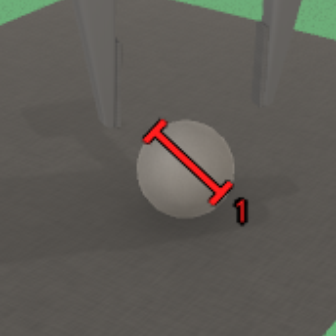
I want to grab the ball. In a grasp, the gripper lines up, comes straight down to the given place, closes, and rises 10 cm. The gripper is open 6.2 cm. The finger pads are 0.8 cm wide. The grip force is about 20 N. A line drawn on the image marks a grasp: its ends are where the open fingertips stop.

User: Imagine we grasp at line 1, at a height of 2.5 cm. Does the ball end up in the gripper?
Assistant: Yes.
